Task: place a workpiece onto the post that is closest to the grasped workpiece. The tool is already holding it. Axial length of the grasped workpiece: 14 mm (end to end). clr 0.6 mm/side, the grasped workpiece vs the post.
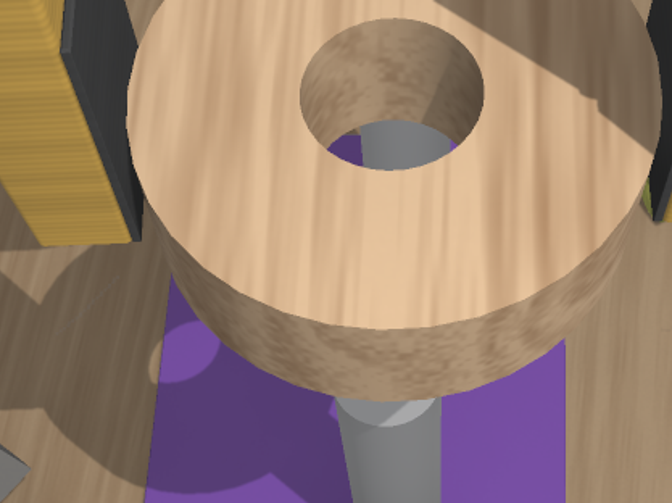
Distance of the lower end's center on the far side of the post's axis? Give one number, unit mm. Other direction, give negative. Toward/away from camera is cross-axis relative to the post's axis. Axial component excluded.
-3.7
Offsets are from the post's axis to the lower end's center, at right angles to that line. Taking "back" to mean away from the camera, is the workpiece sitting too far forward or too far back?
too far forward
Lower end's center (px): [392, 188]
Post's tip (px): [386, 376]
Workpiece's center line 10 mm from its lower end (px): [391, 120]
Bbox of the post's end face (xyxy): [331, 328, 441, 426]
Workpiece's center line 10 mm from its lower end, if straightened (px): [388, 119]
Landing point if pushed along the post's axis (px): [404, 398]
